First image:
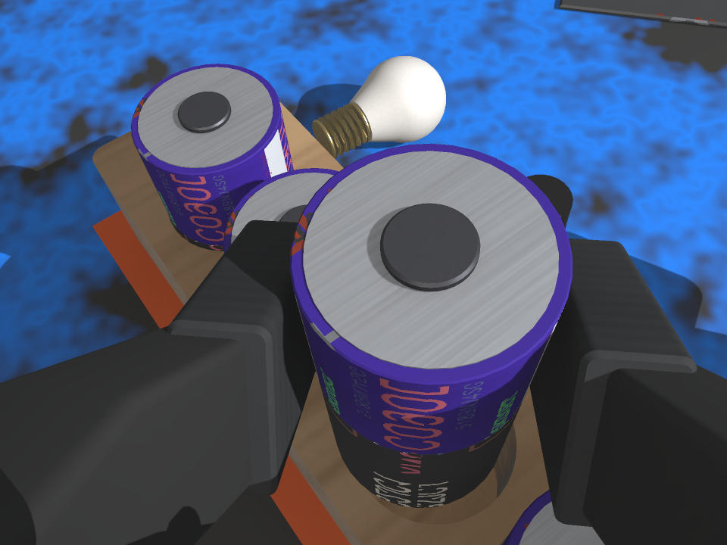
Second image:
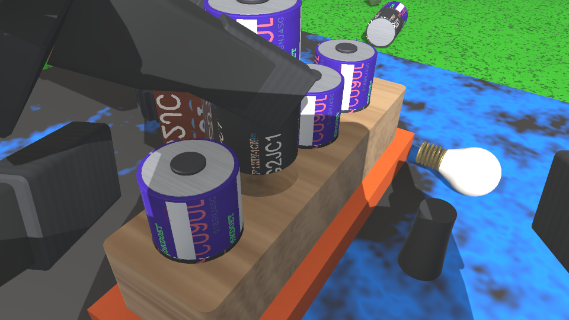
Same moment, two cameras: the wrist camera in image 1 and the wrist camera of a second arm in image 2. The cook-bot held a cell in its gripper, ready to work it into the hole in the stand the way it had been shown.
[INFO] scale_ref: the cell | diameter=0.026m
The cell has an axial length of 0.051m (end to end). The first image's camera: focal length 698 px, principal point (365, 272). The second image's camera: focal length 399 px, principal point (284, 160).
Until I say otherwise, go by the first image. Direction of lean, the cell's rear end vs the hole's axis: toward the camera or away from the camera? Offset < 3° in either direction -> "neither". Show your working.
Leading end at (418, 421)
50 mm back along its center line: (429, 249)
If it were straight, that would be at (428, 240)
The difference has a component of 8.8 px toward the camera
At about 9.04 px/mm, that's 8.8 / 9.04 = 1.0 mm
Its rear end leans asin(1.0 / 50) = 1° that way, so its leading end points away from the camera
Answer: neither

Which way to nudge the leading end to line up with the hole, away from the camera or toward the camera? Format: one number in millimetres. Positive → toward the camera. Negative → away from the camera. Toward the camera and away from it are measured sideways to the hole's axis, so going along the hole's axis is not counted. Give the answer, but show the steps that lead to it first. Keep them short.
The first image: leading end at (418, 421), hole at (433, 438)
The second image: leading end at (259, 151), hole at (260, 170)
Let g be the gap along the axis, d the offset away from the first image's camera, and s the offset to the right in the first image
s ≈ -2.5 mm
In the first image it looks 2.3 mm out along the axis: 0.31 g + 0.95 d + 0.03 s = 2.3
In the second image it looks 6.7 mm out along the axis: 0.78 g + 0.11 d - 0.62 s = 6.7
Solving: g = 6.6 mm, d = 0.4 mm
Answer: 0.4

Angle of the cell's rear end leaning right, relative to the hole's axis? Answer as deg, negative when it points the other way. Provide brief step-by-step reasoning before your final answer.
Leading end at (418, 421)
50 mm back along its center line: (429, 249)
If it were straight, that would be at (428, 240)
The difference has a component of 1.9 px right
At about 10.86 px/mm, that's 1.9 / 10.86 = 0.2 mm
Its rear end leans asin(0.2 / 50) = 0° that way
Answer: 0

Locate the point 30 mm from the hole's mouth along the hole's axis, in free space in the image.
(441, 363)

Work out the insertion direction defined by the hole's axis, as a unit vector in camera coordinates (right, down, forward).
[0.05, 0.52, 0.85]

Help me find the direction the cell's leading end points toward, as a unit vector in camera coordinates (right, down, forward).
[0.05, 0.50, 0.86]

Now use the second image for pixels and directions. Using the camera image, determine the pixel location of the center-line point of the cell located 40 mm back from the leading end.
(254, 36)

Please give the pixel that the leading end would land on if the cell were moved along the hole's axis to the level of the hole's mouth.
(260, 166)

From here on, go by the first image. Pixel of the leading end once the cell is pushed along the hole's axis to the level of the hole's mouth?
(417, 434)
